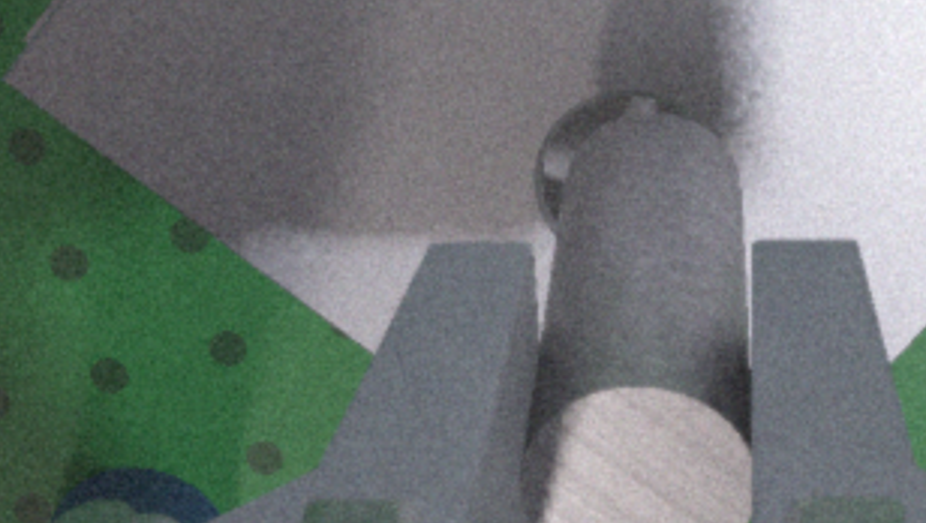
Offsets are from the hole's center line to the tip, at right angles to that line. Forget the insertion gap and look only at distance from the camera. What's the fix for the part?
Move it away from the camera.
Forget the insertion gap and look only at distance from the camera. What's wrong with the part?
Too close to the camera.
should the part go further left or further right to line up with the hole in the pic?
further left
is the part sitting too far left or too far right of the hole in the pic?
too far right
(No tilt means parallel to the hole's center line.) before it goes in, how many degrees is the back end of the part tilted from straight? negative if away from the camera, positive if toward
-8.3°
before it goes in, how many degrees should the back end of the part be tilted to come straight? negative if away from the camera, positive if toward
+8.3°
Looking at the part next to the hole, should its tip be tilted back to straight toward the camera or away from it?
Its tip should be tilted back away from the camera.
